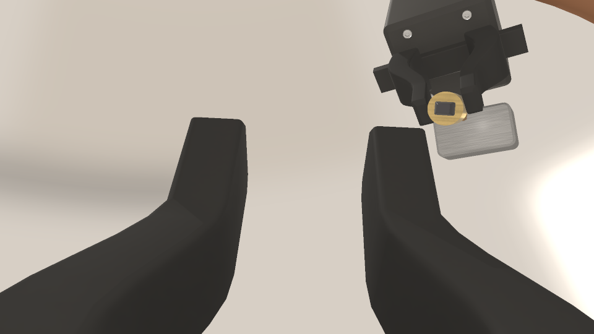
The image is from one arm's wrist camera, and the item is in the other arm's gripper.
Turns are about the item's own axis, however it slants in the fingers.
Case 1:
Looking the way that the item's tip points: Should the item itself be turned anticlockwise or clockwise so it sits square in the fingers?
clockwise
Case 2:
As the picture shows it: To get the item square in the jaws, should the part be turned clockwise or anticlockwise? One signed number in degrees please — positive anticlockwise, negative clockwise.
18
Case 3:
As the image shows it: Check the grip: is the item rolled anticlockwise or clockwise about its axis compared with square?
clockwise
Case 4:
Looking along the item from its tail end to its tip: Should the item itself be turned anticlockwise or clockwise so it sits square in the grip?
clockwise
